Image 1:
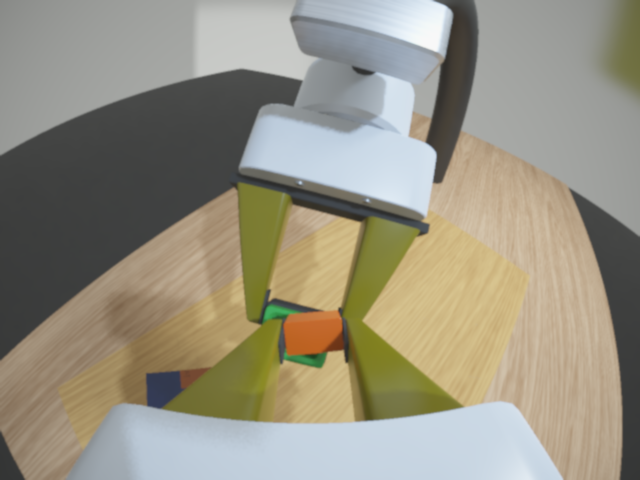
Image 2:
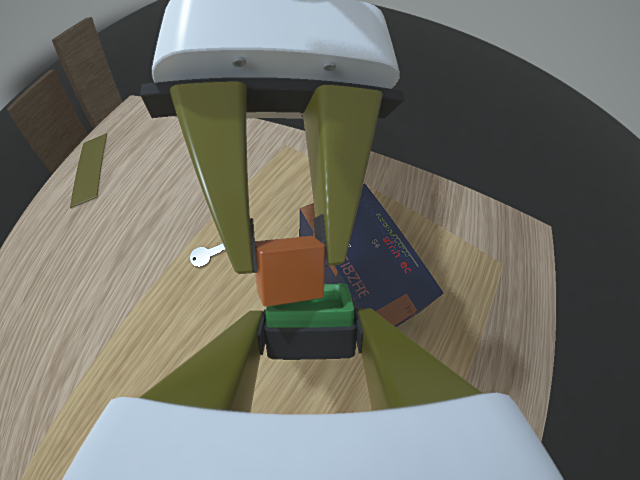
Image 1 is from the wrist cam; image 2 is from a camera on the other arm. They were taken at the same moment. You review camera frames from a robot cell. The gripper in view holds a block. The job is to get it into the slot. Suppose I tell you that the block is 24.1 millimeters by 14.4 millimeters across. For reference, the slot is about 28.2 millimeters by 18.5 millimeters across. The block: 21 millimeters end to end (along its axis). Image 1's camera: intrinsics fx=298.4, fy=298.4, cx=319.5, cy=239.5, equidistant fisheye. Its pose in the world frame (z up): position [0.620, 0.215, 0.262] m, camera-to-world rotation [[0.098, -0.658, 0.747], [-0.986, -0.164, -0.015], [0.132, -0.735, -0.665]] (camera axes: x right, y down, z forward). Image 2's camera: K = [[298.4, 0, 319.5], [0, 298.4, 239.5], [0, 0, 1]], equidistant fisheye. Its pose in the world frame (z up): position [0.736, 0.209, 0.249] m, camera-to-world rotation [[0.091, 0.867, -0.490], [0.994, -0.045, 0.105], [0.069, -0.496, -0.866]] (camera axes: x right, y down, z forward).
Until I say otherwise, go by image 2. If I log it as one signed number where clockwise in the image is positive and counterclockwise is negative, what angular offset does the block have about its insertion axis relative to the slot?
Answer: -20°
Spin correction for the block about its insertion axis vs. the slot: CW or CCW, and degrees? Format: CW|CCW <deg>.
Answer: CW 20
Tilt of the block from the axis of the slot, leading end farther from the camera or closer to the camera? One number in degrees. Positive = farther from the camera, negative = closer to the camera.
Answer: 0
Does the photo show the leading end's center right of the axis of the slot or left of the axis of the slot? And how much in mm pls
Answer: Left, 8 mm
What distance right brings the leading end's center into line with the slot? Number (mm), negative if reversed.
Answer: 8
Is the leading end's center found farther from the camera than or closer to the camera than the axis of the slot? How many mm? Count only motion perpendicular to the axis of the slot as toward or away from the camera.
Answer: Closer, 10 mm
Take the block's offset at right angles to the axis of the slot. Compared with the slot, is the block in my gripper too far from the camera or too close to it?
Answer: It's too close to the camera.
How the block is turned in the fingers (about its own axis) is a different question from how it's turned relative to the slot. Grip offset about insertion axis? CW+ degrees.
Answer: -4°
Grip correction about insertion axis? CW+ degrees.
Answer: +4°
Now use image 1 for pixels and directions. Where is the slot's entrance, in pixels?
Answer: (294, 338)
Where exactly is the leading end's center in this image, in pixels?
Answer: (314, 326)
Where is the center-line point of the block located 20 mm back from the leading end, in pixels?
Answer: (313, 336)
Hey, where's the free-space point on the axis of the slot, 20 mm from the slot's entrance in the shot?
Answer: (292, 350)
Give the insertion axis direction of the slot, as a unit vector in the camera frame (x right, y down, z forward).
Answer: [-0.03, 0.07, 1.00]
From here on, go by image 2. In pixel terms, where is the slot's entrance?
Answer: (309, 296)
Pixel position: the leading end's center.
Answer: (289, 294)
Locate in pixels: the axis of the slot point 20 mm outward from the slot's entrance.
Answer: (308, 252)
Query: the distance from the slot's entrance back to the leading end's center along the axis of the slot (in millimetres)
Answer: 6 mm
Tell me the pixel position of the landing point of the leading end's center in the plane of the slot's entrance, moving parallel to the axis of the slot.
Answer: (290, 308)
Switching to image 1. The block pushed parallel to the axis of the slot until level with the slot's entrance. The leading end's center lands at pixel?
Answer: (314, 323)
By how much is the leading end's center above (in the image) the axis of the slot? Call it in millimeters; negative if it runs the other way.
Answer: 8
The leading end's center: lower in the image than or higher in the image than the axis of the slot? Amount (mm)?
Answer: Higher, 8 mm
